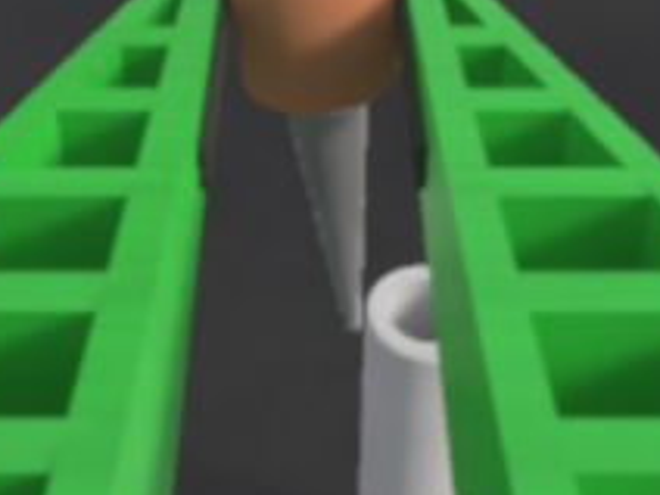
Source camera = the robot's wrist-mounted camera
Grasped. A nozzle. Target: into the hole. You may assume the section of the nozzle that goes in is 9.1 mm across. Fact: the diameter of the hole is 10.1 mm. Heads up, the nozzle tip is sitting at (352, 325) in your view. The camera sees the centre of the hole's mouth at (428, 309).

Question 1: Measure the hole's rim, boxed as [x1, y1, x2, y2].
[386, 278, 471, 342]
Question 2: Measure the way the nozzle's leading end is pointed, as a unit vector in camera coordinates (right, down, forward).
[0.11, 0.89, 0.44]
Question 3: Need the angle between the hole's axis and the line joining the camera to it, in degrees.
43.7°
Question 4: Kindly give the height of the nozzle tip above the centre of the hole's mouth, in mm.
0.3 mm
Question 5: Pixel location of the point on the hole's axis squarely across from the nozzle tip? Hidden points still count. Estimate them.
(428, 307)
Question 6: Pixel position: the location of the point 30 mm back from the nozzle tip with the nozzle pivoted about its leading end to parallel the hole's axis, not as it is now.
(357, 118)
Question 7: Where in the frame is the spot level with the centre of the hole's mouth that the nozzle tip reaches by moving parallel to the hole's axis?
(352, 327)
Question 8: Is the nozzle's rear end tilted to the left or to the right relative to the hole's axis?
left
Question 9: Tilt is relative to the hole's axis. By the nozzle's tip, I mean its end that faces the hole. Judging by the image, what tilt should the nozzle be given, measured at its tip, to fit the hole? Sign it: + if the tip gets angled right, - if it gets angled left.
-6.4°
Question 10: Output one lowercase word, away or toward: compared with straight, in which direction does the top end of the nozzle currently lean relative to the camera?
away
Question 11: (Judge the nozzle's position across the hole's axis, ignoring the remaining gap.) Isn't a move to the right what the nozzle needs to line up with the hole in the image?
Yes
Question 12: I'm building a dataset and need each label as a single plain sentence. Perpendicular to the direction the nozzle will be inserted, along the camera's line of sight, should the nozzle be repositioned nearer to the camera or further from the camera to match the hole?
It should be repositioned further from the camera.
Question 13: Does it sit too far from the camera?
No.
